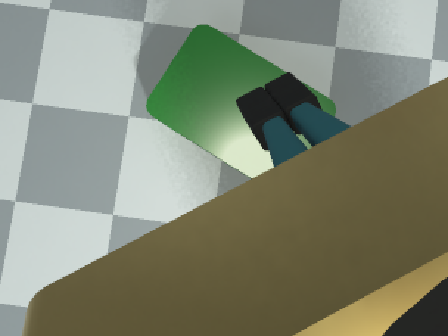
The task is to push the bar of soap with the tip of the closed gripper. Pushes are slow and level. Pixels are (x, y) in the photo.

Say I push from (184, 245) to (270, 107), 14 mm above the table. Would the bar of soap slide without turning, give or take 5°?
No.
